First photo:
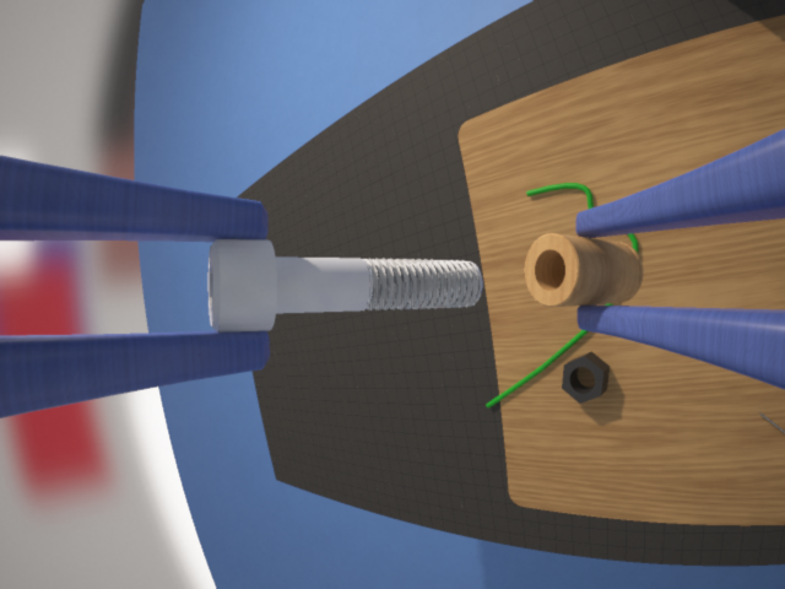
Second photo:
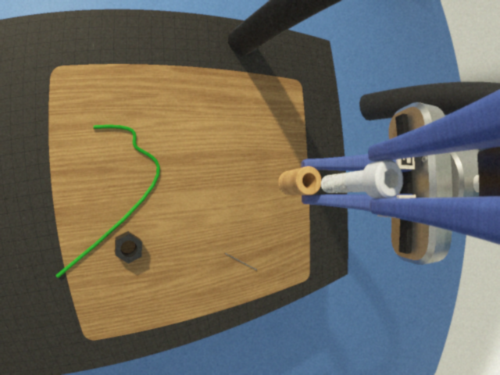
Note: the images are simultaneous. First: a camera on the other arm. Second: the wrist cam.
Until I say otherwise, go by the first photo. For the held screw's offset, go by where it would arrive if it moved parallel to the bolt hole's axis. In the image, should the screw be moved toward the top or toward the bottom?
Top
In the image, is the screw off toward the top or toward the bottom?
Bottom
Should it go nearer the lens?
Yes
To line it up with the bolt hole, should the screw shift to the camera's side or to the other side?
the camera's side
